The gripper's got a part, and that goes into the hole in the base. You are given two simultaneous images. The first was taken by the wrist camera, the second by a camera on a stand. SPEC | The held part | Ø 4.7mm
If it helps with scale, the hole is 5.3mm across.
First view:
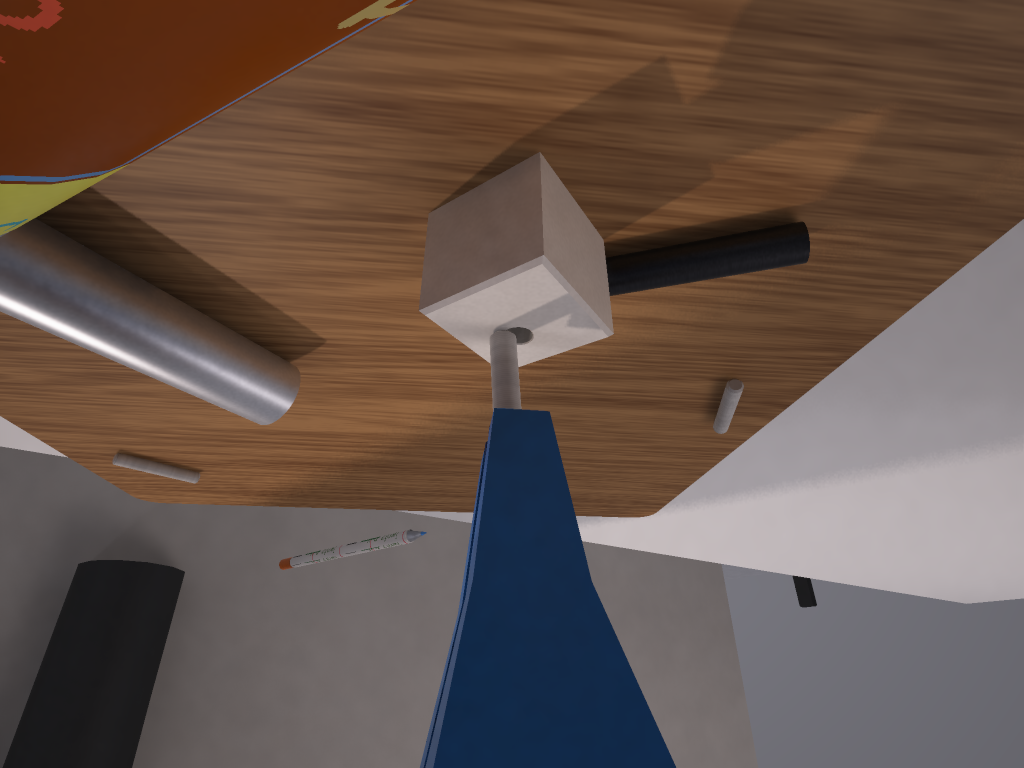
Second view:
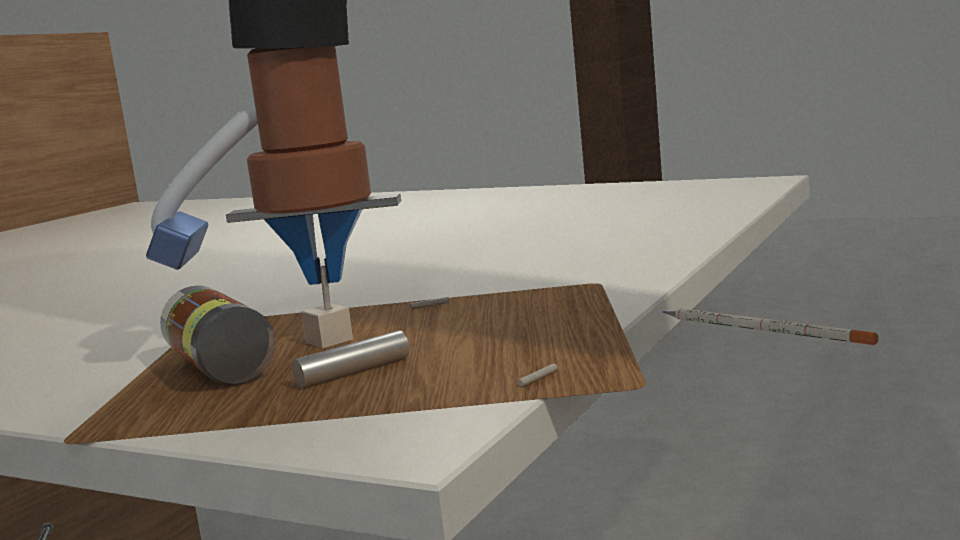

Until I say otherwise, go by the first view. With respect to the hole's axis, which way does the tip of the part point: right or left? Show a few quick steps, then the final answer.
Tip at [502, 335]
10 mm back along its center line: [505, 386]
If it were straight, that would be at [502, 385]
The difference has a component of 3.5 px right
At about 5.98 px/mm, that's 3.5 / 5.98 = 0.6 mm
Its rear end leans asin(0.6 / 10) = 3° that way, so its tip points left
Answer: Left
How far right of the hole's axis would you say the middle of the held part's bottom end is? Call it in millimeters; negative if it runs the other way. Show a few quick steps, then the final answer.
Tip at [502, 335], hole at [518, 336]
Gap along the axis ≈ 0.3 mm
Pushed straight in, it lands at [502, 334]
Its miss has a component of 15.4 px left
Scale that way ≈ 5.66 px/mm
Offset = 15.4 / 5.66 = 2.7 mm
Answer: -2.7
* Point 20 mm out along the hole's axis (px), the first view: [518, 440]
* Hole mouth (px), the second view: [328, 308]
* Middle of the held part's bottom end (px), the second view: [327, 309]
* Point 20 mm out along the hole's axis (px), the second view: [324, 280]
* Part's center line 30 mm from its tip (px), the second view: [323, 266]
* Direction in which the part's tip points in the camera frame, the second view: [0.08, 0.99, 0.15]
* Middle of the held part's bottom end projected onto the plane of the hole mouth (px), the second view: [327, 309]
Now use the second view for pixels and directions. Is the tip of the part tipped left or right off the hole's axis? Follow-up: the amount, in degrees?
Left, 2°
